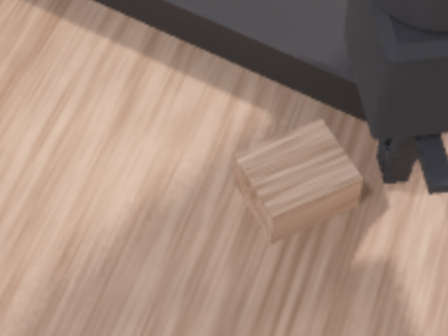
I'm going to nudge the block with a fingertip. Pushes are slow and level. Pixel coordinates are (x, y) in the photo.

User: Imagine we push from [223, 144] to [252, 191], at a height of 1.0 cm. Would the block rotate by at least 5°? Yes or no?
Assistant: Yes
